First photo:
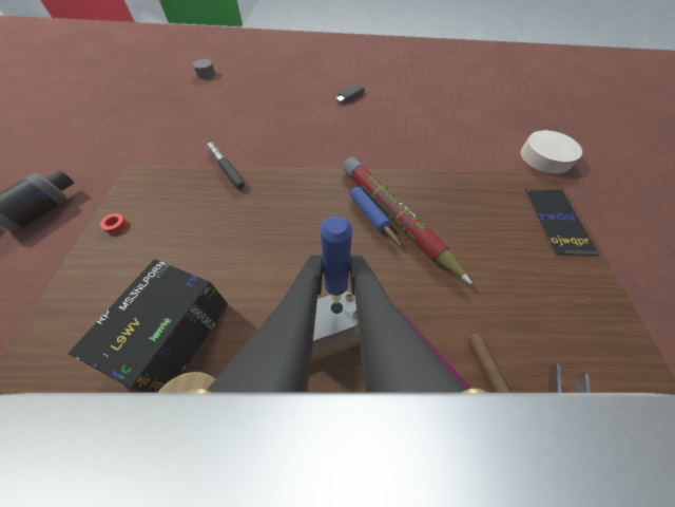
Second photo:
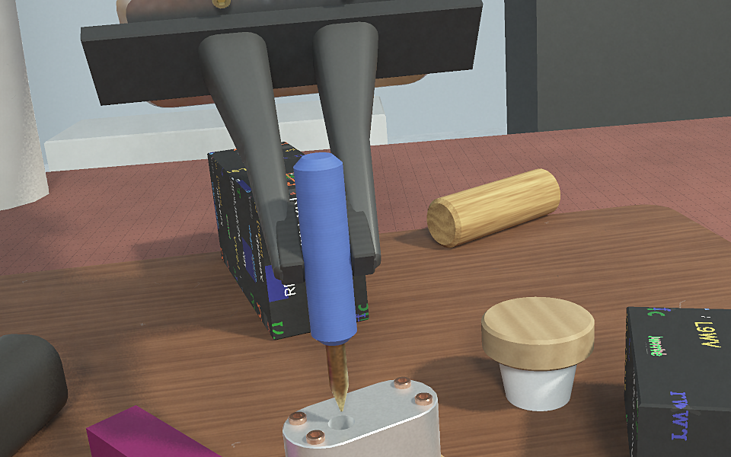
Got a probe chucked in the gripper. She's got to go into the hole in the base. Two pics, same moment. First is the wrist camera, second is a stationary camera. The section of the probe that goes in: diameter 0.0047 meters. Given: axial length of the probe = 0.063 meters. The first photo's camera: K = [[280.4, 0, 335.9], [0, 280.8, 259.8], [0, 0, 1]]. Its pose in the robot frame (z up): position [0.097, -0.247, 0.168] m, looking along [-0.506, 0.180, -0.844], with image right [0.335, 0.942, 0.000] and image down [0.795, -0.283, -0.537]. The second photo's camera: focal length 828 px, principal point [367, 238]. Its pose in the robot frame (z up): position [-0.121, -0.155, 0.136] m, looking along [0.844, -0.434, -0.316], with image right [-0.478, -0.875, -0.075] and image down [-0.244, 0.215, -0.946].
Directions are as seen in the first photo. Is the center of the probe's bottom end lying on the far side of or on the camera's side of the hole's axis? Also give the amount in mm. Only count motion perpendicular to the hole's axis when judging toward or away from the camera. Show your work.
The first photo: tip at [336, 303], hole at [336, 307]
The second photo: tip at [341, 410], hole at [341, 422]
Let g be the gap along the axis, d the offset away from the first photo's camera, and s the offset to the right in the first photo
s ≈ -0.3 mm
In the first photo it looks 2.1 mm out along the axis: 0.39 g + 0.92 d = 2.1
In the second photo it looks 2.8 mm out along the axis: 0.86 g - 0.51 d - 0.04 s = 2.8
Solving: g = 3.7 mm, d = 0.7 mm
Answer: Far side, 0.7 mm
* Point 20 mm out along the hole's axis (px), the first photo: [336, 290]
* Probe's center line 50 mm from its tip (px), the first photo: [336, 248]
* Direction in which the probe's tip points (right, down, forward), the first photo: [0.00, 0.54, 0.84]
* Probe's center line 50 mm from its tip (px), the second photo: [322, 213]
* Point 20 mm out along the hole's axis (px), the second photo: [334, 348]
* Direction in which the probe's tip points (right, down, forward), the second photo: [0.08, 0.95, 0.32]
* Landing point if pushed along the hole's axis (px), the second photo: [342, 424]
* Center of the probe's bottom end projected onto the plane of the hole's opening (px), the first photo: [336, 306]
